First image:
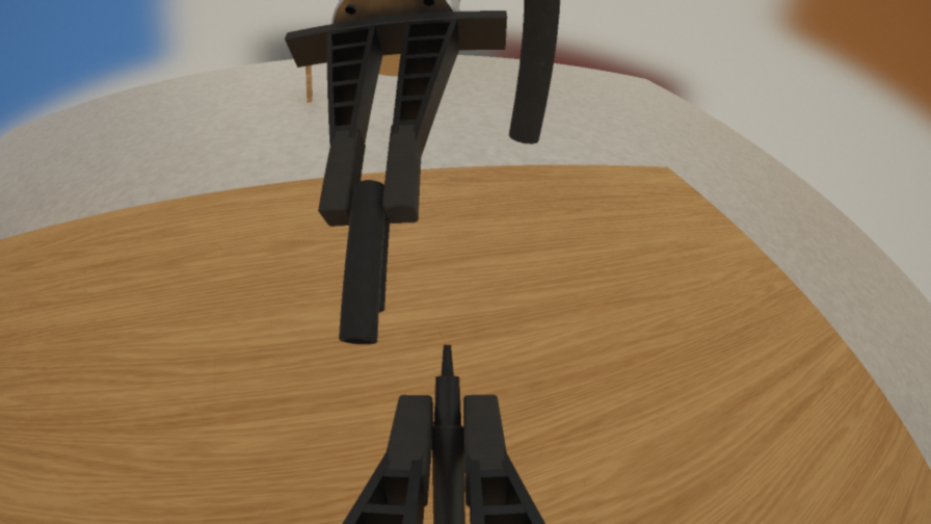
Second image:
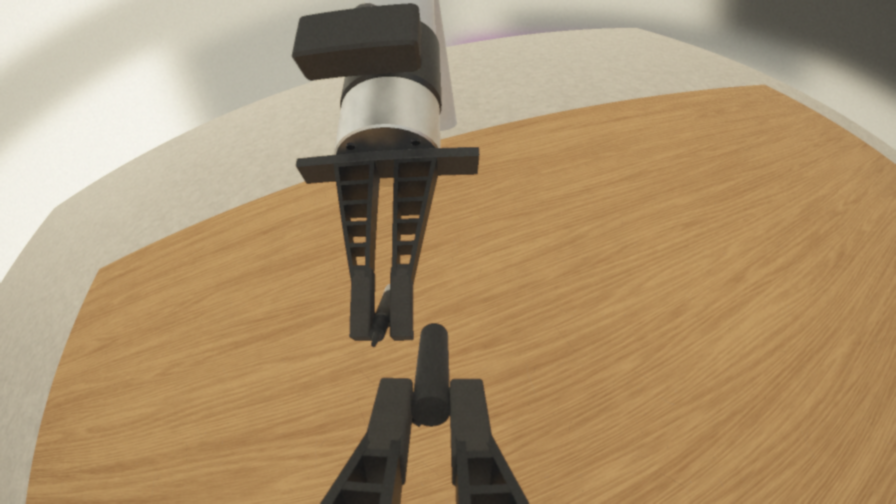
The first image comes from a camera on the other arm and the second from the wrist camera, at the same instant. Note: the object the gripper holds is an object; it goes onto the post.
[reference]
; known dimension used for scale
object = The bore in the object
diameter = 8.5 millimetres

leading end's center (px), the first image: (358, 341)
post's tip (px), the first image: (447, 345)
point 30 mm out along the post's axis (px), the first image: (447, 247)
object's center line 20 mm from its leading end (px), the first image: (362, 273)
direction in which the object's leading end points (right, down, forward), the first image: [0.01, 0.94, -0.35]
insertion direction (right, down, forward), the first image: [0.01, 0.94, -0.35]
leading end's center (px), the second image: (434, 335)
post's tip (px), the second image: (373, 344)
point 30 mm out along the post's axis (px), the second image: (359, 386)
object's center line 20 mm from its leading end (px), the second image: (433, 360)
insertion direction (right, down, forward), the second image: [-0.01, -0.26, 0.96]
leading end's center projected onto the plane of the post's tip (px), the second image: (434, 335)
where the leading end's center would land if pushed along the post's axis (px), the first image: (358, 342)
